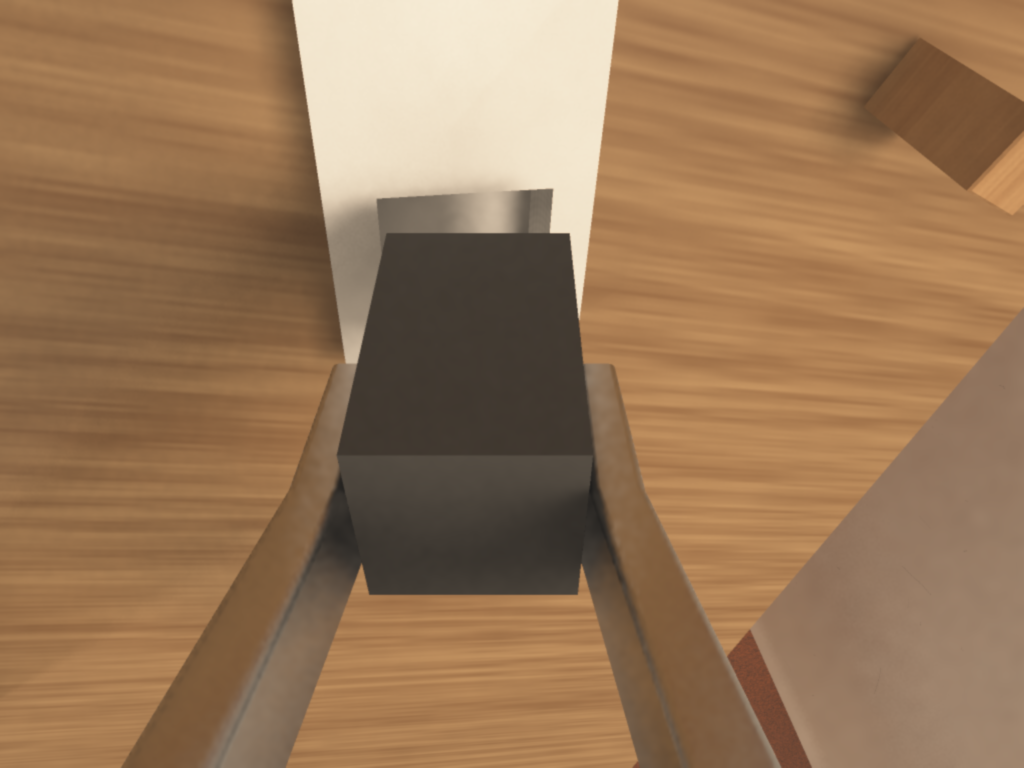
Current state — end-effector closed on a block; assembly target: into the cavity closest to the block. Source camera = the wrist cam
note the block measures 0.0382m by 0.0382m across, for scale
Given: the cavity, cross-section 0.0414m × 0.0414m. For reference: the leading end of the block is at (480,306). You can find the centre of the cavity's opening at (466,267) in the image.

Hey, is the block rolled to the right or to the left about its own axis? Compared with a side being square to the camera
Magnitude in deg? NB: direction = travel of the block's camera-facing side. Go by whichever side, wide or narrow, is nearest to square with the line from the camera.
4 degrees left

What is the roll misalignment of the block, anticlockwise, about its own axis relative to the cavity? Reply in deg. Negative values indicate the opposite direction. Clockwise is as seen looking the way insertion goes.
2

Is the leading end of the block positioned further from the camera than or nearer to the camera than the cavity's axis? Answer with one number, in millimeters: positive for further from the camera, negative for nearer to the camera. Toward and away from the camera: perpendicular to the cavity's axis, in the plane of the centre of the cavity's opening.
-4.5

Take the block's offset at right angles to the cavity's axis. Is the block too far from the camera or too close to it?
Too close to the camera, by 4.5 mm.

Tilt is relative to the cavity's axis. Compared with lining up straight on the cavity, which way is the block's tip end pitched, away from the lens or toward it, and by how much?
Away from the lens, 2°

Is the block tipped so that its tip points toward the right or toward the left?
Its tip points toward the right.

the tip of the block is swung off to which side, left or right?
right

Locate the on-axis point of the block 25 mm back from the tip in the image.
(477,381)

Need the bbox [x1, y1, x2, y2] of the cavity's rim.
[376, 188, 553, 339]

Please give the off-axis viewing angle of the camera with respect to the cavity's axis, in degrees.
35

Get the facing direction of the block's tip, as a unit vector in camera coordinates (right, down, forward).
[0.00, -0.68, 0.73]

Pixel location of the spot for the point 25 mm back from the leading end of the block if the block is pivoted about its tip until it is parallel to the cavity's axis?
(499,380)

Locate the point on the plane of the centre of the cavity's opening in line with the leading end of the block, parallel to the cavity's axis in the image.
(467,252)
